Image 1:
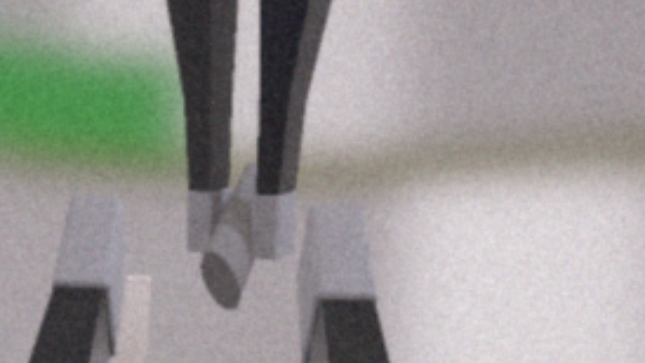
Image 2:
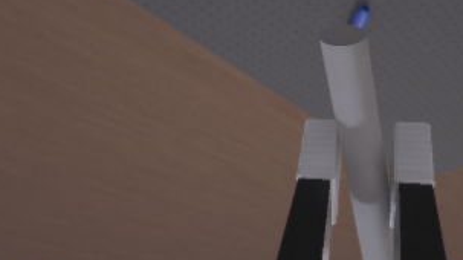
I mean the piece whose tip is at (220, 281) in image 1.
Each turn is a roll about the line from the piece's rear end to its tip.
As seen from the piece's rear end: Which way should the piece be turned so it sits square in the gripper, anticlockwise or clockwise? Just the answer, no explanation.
anticlockwise
